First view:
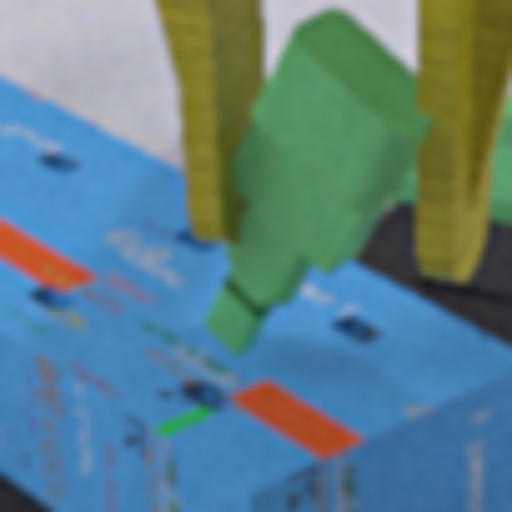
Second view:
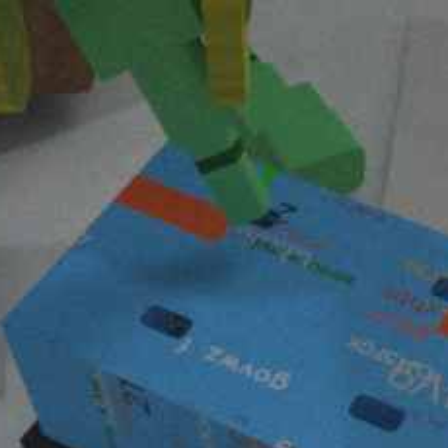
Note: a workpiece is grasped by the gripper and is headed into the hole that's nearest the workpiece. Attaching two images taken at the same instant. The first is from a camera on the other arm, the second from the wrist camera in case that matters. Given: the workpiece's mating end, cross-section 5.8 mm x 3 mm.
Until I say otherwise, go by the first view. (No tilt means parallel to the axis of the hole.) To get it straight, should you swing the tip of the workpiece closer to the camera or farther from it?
closer
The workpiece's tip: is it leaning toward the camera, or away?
away
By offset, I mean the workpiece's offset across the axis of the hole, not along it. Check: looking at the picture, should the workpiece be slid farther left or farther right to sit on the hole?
Farther left
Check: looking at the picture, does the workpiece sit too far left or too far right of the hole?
Too far right
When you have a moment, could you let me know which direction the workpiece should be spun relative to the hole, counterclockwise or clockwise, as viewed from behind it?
Clockwise
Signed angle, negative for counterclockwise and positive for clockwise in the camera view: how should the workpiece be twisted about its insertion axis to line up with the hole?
11°
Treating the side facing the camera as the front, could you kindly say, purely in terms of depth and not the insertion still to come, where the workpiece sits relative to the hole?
Behind it
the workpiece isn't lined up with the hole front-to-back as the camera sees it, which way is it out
back, away from the camera
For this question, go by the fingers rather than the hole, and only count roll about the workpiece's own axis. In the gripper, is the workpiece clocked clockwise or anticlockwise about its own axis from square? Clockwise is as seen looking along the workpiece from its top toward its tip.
Clockwise
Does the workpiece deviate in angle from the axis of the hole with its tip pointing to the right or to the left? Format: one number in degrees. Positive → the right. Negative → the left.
-20
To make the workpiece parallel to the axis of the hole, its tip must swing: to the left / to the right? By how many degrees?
20° right
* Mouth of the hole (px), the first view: (207, 396)
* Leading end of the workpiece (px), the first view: (227, 334)
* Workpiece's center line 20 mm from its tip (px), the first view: (290, 217)
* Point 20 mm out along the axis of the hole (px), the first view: (199, 230)
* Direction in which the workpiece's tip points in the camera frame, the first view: [-0.37, 0.51, 0.78]
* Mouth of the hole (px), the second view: (255, 214)
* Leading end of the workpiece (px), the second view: (251, 214)
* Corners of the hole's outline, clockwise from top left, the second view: (241, 197), (283, 213), (269, 230), (227, 214)
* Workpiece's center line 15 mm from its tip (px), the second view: (185, 92)
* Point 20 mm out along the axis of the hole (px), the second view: (247, 51)
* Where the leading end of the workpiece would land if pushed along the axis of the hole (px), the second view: (252, 245)
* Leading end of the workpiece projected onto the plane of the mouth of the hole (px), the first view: (228, 370)
